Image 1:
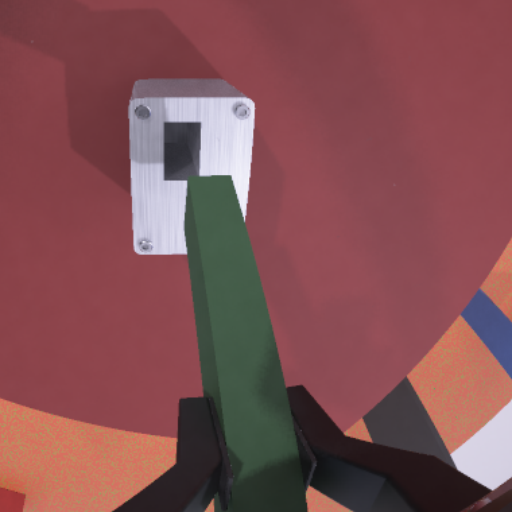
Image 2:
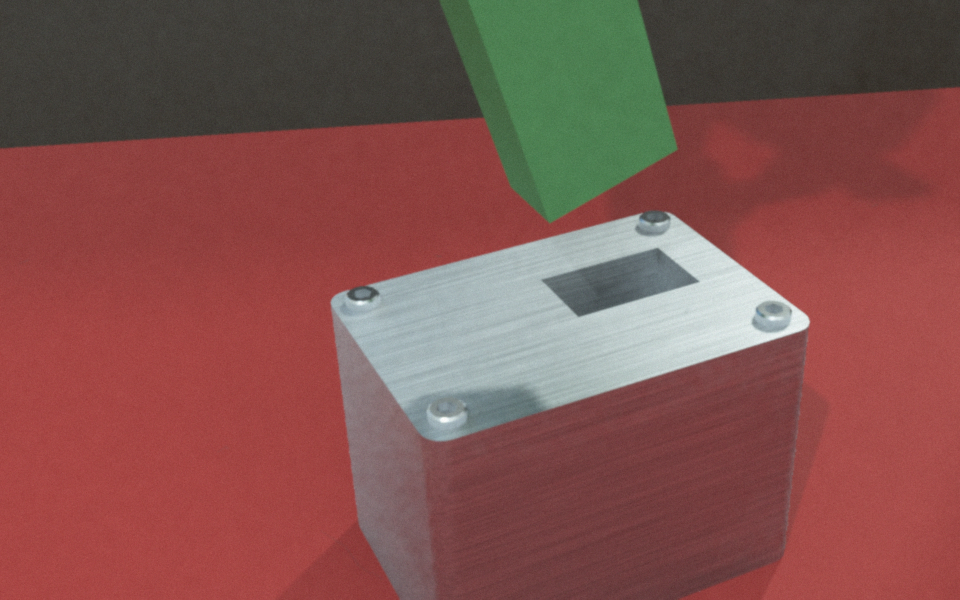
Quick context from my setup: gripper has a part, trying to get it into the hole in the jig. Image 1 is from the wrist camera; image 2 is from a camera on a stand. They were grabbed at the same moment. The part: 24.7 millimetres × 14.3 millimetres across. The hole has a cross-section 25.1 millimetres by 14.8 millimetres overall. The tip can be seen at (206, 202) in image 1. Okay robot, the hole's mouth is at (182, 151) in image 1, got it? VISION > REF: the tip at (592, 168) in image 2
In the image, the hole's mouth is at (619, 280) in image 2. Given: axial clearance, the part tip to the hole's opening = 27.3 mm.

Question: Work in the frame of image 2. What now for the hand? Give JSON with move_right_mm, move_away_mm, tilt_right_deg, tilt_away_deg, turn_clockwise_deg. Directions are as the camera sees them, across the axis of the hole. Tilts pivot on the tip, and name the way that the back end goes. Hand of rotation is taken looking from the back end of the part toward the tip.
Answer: {"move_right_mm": 4.9, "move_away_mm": 9.8, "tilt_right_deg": 15, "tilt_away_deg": 10, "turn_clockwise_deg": 0}
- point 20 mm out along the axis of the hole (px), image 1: (187, 170)
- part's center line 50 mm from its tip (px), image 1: (230, 335)
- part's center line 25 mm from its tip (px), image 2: (550, 39)
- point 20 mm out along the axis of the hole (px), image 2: (621, 182)
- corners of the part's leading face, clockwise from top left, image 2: (510, 187), (632, 117), (677, 149), (549, 223)
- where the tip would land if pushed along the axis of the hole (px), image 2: (592, 308)
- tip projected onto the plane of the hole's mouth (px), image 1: (196, 172)
